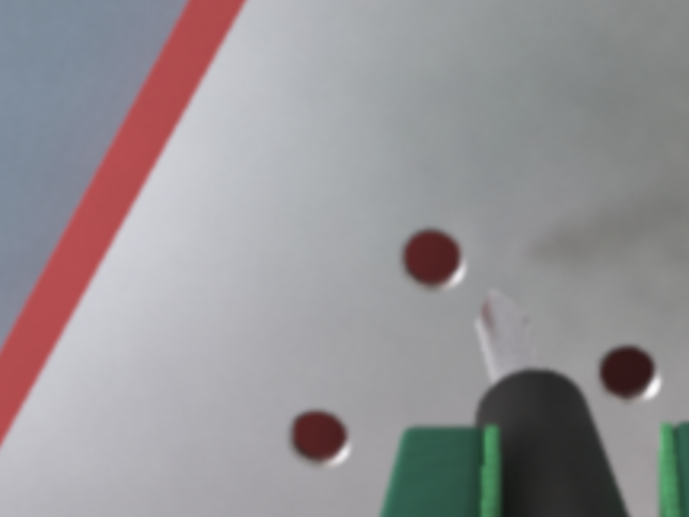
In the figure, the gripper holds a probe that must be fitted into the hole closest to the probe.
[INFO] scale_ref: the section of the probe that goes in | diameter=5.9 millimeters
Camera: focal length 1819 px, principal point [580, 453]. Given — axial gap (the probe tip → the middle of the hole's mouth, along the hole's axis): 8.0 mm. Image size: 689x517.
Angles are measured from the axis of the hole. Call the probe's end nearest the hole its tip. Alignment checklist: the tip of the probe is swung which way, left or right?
left
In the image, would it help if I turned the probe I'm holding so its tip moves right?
Yes
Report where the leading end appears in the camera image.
[492, 292]
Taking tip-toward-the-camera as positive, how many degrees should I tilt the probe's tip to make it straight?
-2 degrees
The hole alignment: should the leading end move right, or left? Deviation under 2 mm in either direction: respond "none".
Left
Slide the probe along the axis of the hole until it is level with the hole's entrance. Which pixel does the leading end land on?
[494, 269]
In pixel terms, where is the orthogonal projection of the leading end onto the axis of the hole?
[427, 283]
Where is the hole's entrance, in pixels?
[431, 260]
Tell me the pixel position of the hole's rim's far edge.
[428, 287]
